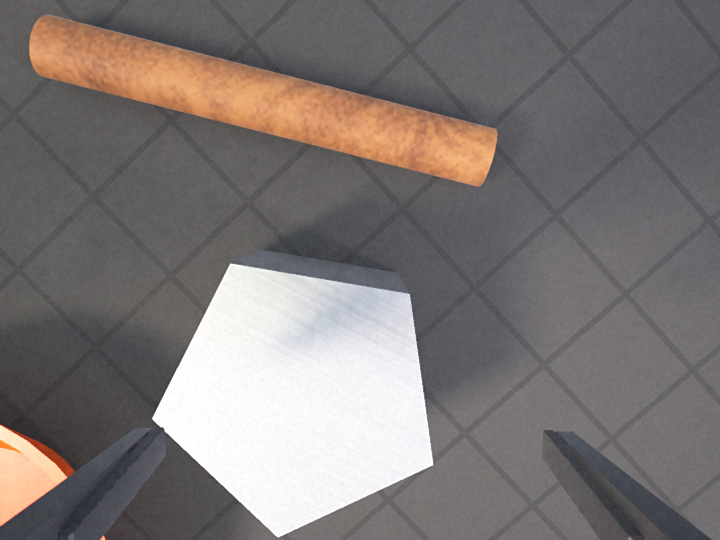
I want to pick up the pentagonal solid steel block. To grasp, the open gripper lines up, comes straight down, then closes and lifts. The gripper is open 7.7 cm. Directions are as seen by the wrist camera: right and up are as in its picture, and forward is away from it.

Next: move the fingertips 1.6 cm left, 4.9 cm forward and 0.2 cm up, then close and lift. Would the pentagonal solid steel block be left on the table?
No.

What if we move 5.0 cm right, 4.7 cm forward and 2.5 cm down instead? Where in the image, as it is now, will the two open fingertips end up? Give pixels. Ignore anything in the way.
(396, 479) and (663, 481)

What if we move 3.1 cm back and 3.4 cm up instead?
(96, 279) and (606, 283)

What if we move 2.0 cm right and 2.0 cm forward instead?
(275, 415) and (596, 418)

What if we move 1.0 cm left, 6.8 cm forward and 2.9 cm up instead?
(208, 288) and (445, 290)

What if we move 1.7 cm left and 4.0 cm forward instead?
(153, 397) and (433, 399)

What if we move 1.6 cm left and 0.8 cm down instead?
(86, 478) and (461, 480)
